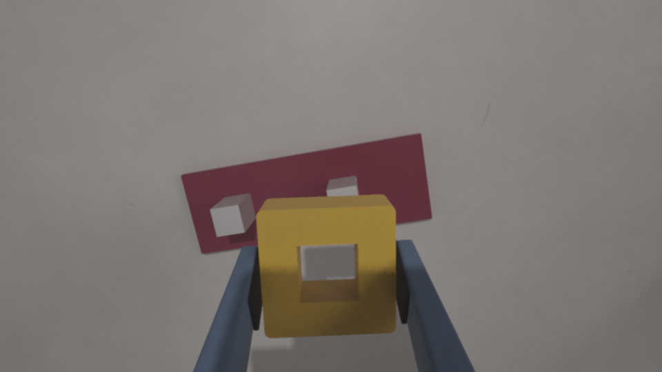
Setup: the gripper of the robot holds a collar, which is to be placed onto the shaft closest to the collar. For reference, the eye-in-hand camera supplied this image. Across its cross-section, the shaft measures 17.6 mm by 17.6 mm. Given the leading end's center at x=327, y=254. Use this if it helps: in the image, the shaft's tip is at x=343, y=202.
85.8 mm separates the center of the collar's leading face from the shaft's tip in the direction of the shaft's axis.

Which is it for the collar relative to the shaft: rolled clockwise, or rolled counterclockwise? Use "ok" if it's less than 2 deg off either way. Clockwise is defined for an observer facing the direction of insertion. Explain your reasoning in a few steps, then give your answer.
Across its leading end, its midline runs from x=267, y=257 to x=387, y=252
Matched to the shaft, that would run from x=268, y=265 to x=386, y=244
So it's rolled about 8° clockwise
Answer: clockwise

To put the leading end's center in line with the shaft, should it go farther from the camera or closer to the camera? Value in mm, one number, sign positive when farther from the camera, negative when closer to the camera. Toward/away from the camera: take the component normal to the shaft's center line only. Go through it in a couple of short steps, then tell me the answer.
Leading end at x=327, y=254, shaft at x=343, y=202
Gap along the axis ≈ 85.8 mm
Pushed straight on, it lands at x=336, y=197
Its miss has a component of 4.3 px closer to the camera
Scale that way ≈ 1.65 px/mm
Offset = 4.3 / 1.65 = 2.6 mm
Answer: 2.6

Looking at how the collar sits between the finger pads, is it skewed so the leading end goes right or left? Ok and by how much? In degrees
0 deg

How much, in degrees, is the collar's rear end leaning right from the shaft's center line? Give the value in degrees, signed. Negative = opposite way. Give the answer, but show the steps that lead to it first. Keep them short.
Leading end at x=327, y=254
10 mm back along its center line: x=328, y=264
If it were straight, that would be at x=325, y=265
The difference has a component of 1.9 px right
At about 2.85 px/mm, that's 1.9 / 2.85 = 0.7 mm
Its rear end leans asin(0.7 / 10) = 4° that way, so its leading end points left
Answer: 4

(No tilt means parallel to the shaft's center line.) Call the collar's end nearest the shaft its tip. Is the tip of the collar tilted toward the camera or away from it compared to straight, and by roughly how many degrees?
Away from the camera, 3°

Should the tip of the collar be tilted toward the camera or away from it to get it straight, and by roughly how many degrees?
Toward the camera, 3°

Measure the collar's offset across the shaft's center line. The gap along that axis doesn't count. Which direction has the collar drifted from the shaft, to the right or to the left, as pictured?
It has drifted to the left.

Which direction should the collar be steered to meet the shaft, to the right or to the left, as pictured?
It should be steered to the right.

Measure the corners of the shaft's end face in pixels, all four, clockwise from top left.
x=326, y=190, x=356, y=185, x=361, y=214, x=331, y=218

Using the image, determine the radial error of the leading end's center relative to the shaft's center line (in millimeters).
5.4 mm

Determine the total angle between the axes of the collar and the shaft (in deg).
5 deg
